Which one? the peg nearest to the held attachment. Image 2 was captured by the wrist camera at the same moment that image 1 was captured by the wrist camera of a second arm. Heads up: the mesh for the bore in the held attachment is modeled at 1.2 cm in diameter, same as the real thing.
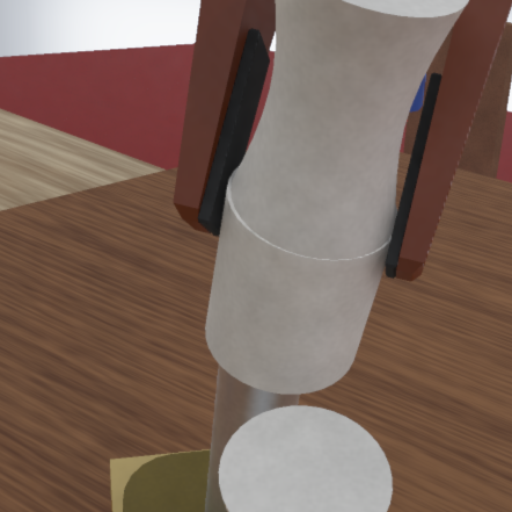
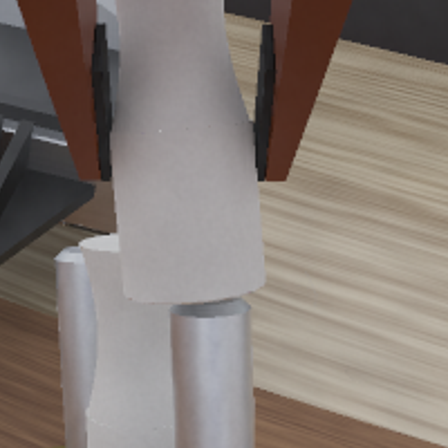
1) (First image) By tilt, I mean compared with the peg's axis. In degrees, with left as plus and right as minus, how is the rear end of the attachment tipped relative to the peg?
-3°
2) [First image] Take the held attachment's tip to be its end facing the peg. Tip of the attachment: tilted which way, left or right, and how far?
3° to the left
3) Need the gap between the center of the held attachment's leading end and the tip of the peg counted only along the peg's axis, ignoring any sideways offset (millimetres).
1 mm
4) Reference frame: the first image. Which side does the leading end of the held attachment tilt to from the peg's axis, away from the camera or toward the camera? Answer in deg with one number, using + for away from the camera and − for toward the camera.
1
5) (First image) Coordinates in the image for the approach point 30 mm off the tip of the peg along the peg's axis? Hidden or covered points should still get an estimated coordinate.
(292, 154)
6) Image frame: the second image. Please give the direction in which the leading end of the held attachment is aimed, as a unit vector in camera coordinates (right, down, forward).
[0.09, 0.99, 0.06]
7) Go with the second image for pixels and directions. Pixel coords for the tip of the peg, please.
(210, 298)
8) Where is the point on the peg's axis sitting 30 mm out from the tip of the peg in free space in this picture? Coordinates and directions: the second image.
(203, 85)
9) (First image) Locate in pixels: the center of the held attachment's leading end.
(282, 337)
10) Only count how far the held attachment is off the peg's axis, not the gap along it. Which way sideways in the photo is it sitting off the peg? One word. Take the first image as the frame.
right
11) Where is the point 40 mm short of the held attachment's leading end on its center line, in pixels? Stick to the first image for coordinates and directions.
(346, 73)
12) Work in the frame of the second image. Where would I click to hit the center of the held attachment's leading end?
(194, 289)
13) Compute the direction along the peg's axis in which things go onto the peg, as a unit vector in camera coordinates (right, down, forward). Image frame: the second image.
[0.03, 1.00, 0.06]
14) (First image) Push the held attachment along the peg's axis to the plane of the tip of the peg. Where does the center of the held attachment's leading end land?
(280, 344)
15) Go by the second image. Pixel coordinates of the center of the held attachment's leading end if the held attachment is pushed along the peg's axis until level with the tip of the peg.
(195, 298)
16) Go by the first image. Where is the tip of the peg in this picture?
(265, 340)
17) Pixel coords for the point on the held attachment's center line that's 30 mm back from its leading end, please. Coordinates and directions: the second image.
(176, 76)
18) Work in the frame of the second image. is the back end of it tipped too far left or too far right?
left
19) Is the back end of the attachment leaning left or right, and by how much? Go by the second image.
Left, 3°
